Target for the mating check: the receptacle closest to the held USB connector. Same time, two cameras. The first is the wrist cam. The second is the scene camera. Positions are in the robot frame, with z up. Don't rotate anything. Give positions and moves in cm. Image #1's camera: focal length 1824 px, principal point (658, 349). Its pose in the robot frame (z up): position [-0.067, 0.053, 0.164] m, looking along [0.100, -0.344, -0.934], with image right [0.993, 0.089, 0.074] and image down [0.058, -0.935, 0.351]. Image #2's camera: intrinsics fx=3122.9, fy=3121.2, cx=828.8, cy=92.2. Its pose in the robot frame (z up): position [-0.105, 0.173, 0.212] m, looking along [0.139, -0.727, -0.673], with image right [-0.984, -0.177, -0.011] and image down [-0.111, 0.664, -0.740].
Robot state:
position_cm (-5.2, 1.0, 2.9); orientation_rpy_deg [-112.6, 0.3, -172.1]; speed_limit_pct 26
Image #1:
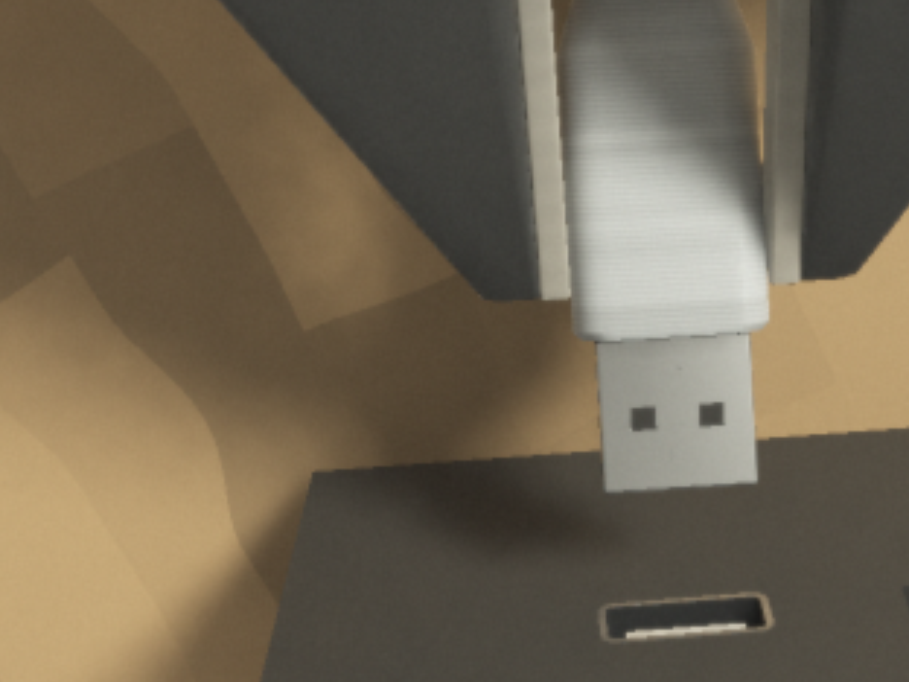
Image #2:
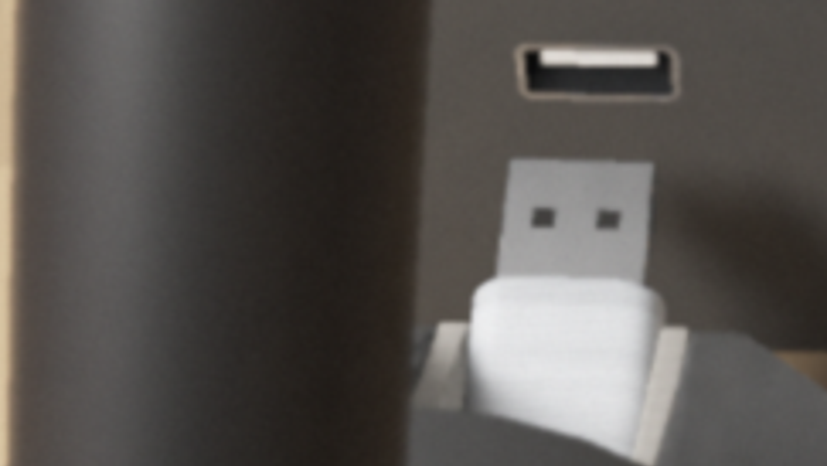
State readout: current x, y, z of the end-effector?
(-5.2, 1.0, 2.9)
